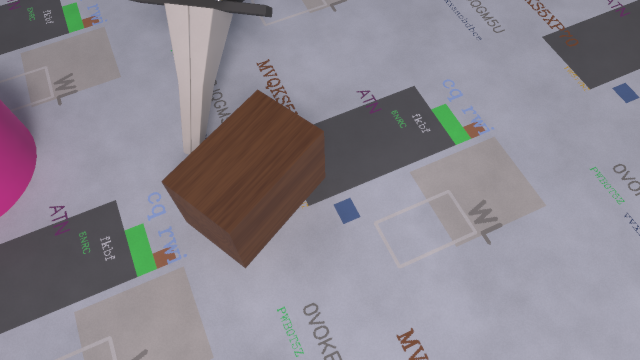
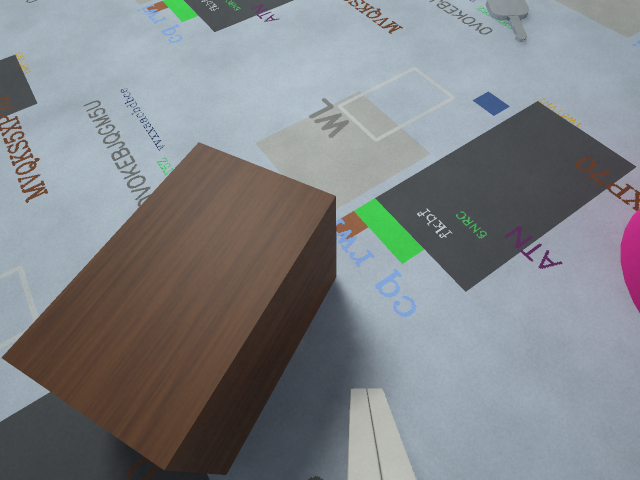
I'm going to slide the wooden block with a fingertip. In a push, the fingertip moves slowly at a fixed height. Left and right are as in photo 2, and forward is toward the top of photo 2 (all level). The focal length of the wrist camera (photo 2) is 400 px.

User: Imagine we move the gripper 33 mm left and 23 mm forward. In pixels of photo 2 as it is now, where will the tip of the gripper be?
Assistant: [271, 330]

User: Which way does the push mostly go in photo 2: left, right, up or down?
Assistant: left

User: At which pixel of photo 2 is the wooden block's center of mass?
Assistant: [212, 306]

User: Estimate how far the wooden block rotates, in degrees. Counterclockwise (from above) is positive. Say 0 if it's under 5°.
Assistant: 9

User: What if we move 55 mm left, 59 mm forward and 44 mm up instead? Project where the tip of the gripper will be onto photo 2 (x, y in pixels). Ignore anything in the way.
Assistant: [192, 178]

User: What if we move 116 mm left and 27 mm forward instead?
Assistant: [56, 322]
